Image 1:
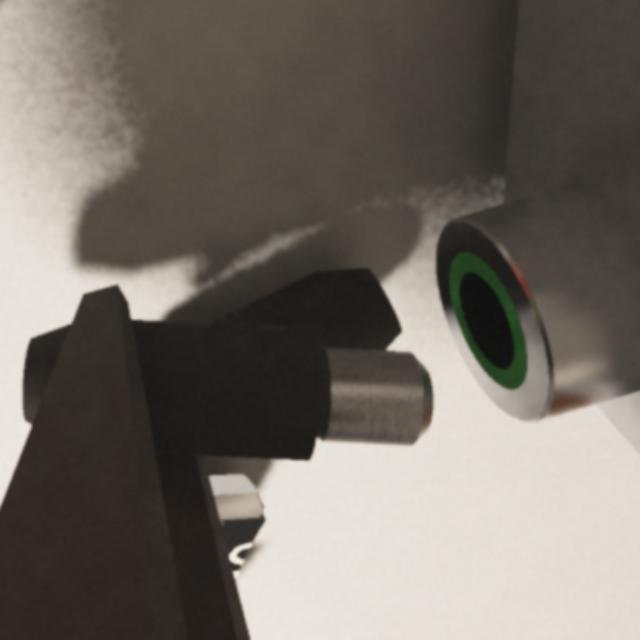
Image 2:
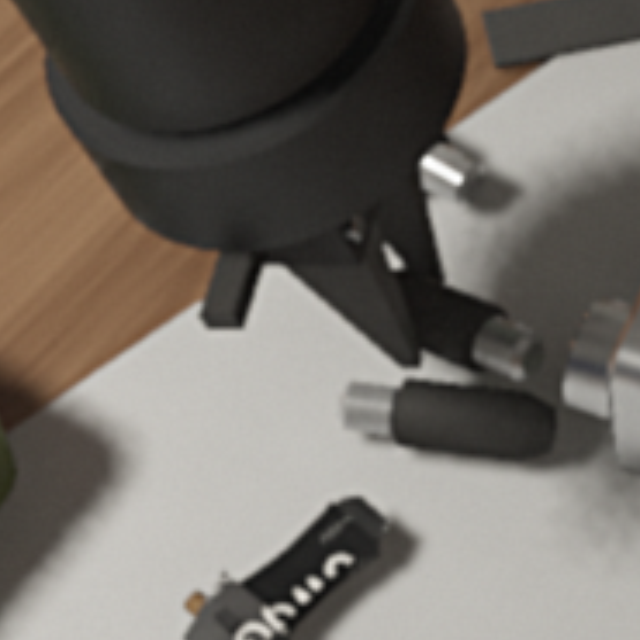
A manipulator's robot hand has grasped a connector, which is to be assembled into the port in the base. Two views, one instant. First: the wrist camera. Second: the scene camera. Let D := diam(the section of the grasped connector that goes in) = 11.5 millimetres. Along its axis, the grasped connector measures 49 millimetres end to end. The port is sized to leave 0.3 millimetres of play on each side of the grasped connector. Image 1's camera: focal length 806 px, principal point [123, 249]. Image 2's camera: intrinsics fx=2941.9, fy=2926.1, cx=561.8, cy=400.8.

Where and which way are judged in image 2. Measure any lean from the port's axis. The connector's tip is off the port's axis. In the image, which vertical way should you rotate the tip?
Up
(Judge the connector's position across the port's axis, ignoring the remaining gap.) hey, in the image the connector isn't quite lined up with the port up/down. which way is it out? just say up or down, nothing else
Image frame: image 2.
down
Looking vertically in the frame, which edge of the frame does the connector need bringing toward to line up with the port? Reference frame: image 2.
The top edge
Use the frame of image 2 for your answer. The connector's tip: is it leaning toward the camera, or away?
toward
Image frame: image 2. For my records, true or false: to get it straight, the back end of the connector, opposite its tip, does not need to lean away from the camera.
True
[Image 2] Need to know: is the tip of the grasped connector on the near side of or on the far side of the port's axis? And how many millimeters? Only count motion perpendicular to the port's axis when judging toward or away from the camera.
6 mm to the near side
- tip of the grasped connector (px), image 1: [423, 399]
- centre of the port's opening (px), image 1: [485, 320]
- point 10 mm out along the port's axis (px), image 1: [406, 344]
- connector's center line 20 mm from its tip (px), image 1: [259, 390]
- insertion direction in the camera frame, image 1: [0.96, -0.29, 0.01]
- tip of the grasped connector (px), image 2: [533, 358]
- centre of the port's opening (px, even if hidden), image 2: [585, 350]
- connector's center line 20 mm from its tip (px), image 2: [465, 330]
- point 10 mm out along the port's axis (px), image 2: [543, 337]
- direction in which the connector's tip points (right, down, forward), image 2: [0.76, 0.32, -0.56]
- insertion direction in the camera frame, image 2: [0.92, 0.30, -0.26]
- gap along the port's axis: 9 mm
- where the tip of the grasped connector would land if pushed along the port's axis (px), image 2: [571, 371]
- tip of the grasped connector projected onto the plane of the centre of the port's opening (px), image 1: [494, 377]
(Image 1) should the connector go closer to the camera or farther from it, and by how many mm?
closer to the camera, 4 mm
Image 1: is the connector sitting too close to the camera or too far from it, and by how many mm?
too far from the camera, 4 mm
